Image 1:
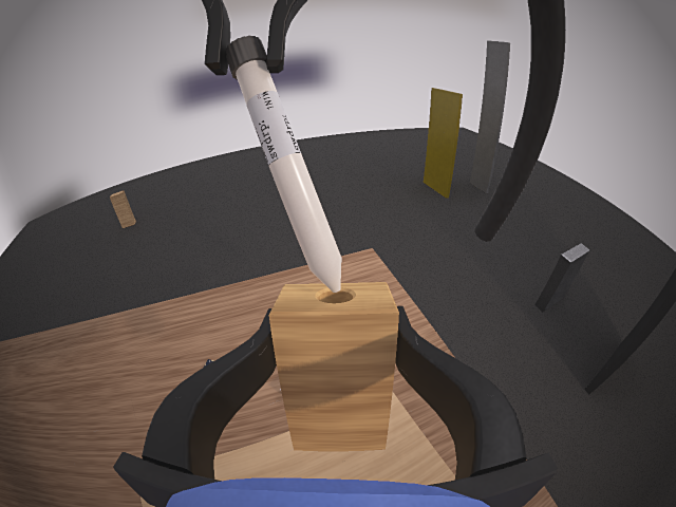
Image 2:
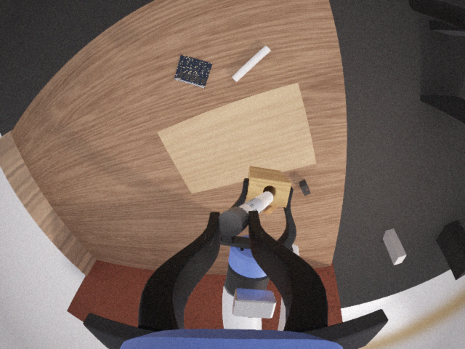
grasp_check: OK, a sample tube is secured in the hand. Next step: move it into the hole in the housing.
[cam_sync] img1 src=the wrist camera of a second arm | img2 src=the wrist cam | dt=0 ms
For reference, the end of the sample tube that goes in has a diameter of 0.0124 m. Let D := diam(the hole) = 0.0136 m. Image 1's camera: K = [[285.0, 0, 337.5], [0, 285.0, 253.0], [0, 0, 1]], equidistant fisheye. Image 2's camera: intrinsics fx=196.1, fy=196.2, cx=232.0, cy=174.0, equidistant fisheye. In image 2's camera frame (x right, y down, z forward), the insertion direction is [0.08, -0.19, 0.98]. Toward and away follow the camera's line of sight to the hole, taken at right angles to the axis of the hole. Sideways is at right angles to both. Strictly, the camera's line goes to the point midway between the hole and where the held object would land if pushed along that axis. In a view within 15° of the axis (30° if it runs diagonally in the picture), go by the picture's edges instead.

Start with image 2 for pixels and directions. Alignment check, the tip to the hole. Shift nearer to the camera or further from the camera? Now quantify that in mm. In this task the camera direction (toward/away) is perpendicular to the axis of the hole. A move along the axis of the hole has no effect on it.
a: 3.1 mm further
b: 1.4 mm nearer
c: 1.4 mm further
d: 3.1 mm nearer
d
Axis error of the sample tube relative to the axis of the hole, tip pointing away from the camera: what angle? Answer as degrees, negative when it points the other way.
+14
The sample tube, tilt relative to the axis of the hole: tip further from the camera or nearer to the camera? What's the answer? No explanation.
further
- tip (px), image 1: (336, 290)
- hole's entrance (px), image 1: (335, 294)
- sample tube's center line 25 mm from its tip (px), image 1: (311, 228)
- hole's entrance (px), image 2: (269, 192)
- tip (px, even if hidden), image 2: (269, 195)
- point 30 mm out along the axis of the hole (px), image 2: (272, 200)
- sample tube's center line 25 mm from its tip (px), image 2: (264, 199)
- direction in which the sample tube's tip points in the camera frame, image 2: [0.39, -0.05, 0.92]
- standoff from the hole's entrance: 3.0 mm
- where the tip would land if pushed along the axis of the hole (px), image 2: (269, 194)
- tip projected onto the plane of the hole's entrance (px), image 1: (336, 298)
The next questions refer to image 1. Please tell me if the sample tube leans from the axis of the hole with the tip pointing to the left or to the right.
right
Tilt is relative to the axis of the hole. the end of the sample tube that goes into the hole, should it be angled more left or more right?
left
